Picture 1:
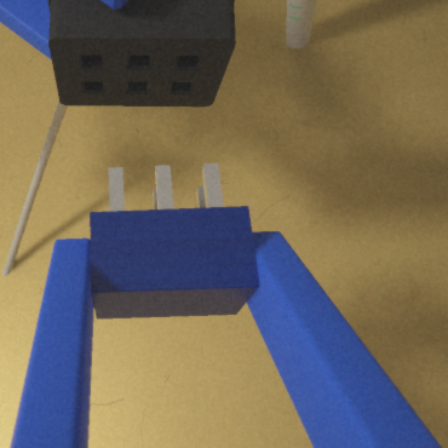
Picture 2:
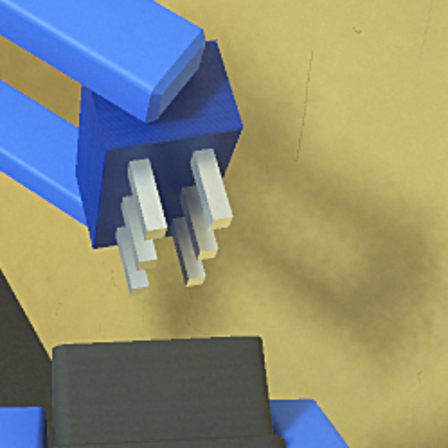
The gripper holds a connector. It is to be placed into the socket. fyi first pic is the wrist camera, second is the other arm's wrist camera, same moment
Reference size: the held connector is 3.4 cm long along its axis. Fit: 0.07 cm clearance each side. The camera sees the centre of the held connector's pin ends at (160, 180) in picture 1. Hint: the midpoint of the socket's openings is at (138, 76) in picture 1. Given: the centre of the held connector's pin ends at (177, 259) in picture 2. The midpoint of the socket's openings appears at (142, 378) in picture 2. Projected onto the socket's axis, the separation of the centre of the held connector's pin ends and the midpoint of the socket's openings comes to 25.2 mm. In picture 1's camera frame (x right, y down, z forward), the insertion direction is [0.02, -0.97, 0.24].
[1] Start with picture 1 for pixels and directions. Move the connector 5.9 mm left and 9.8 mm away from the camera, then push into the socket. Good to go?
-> No. That move goes the wrong way. Tilt the connector's tail end 3 degrees left and 8 degrees away from the camera, pivoting on its leading end. Shift the connector 5.9 mm left and 9.8 mm toward the camera. Then guide it straight in.
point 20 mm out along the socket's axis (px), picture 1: (138, 147)
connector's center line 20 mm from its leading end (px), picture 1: (166, 250)
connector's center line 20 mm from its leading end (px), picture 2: (153, 171)
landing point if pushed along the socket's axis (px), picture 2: (189, 385)
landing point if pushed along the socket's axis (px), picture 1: (160, 94)
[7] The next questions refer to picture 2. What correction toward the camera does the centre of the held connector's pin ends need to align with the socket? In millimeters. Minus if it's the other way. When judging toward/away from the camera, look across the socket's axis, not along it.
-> 8.0
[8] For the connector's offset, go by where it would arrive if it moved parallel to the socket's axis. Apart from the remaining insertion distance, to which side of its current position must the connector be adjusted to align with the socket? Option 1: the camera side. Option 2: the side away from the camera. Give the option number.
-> 1
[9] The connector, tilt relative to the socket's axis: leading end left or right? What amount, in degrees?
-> 9 degrees right
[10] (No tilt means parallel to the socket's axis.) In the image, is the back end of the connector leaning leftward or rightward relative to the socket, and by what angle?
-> Leftward, 9°
